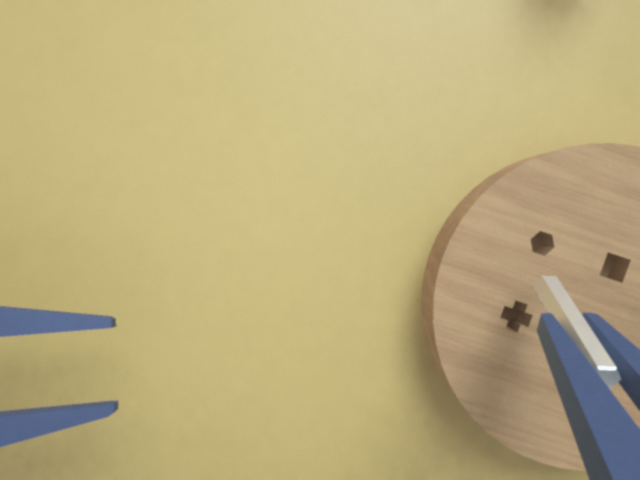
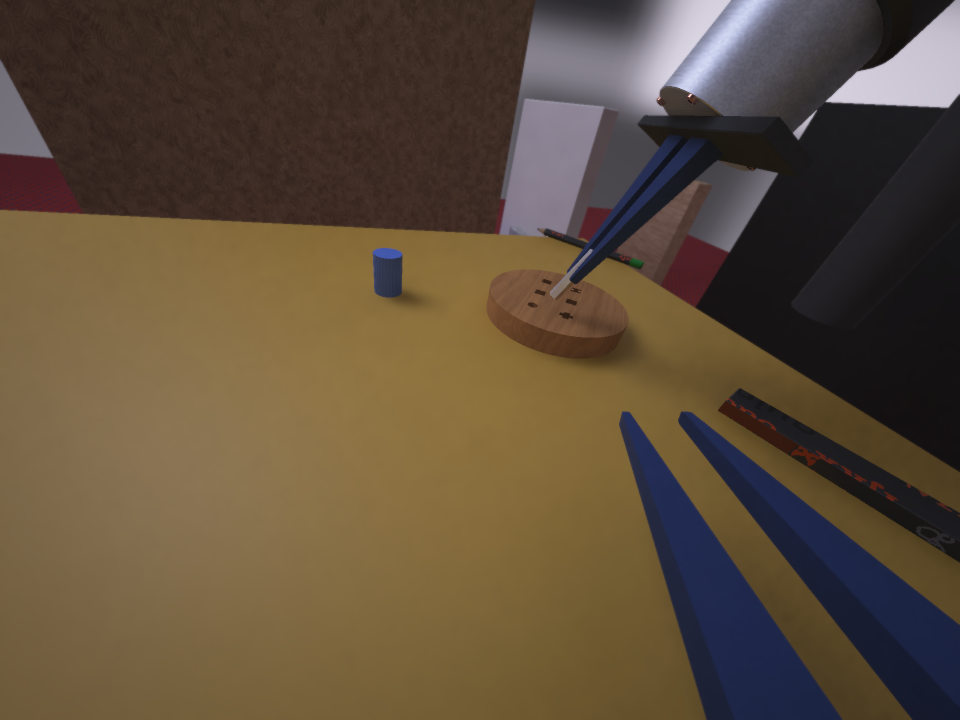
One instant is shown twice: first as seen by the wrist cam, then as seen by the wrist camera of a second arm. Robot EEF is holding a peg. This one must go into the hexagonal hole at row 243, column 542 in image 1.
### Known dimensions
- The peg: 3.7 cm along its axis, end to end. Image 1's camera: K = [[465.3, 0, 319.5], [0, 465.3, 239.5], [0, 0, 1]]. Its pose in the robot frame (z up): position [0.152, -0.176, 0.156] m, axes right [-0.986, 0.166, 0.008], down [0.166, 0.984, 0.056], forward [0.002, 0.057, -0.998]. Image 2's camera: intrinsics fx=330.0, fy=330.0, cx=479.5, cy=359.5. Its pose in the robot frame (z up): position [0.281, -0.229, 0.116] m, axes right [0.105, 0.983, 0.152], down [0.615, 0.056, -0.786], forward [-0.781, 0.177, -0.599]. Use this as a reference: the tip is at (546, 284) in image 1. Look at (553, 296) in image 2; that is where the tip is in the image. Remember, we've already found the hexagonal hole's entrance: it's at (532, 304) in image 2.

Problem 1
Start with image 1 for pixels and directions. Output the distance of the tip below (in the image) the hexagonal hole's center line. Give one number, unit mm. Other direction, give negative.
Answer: 12
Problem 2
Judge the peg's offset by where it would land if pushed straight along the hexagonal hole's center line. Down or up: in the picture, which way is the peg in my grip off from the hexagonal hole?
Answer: down
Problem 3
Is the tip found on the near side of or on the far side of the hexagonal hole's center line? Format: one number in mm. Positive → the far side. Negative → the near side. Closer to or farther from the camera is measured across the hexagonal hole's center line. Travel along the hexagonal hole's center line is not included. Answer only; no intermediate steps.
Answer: -1
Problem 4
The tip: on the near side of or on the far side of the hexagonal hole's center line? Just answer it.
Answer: near side
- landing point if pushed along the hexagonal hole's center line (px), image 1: (529, 279)
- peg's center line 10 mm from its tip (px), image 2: (564, 285)
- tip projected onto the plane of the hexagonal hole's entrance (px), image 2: (549, 310)
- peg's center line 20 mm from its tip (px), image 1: (573, 330)
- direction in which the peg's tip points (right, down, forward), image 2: [-0.54, 0.58, 0.60]
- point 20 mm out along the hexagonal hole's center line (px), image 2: (540, 277)
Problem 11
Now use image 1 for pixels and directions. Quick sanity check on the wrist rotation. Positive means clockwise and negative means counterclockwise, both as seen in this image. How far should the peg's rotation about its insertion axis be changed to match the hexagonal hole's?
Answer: 18°
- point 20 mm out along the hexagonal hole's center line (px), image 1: (579, 248)
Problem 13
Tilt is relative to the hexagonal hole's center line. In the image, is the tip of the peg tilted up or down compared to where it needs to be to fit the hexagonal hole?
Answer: up
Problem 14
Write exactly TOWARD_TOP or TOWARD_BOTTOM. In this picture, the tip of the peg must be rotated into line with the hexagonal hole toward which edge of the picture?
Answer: TOWARD_BOTTOM
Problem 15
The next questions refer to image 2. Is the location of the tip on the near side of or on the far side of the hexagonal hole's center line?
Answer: near side
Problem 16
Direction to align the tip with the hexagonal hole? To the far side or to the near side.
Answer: far side
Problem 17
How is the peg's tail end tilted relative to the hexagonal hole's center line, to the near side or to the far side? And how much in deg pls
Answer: 0 deg
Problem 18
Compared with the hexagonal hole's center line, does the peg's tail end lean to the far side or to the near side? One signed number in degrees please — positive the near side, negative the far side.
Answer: 0
